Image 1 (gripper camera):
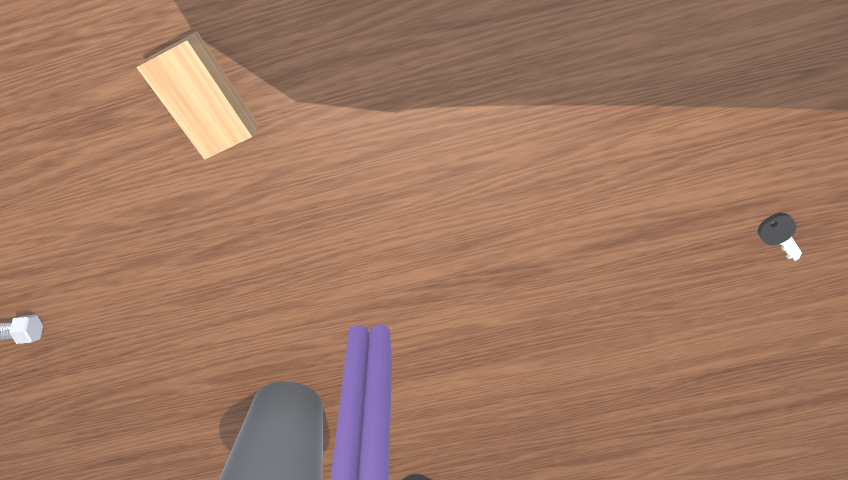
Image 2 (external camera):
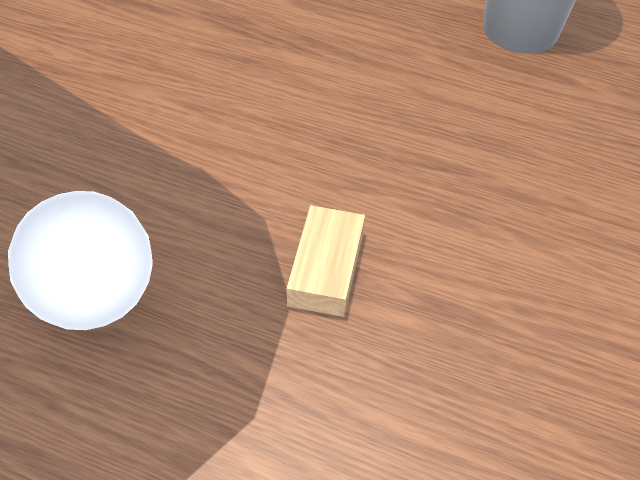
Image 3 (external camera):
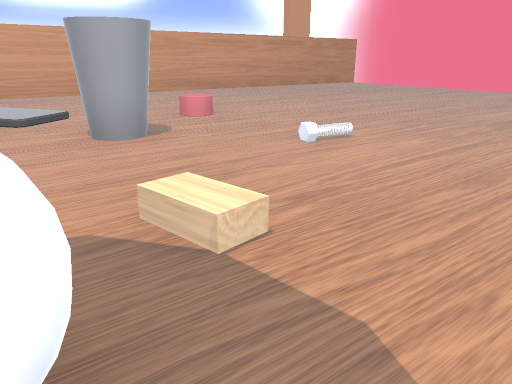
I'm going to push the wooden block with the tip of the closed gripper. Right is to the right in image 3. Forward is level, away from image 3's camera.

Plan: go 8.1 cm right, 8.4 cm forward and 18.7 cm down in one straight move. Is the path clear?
Yes
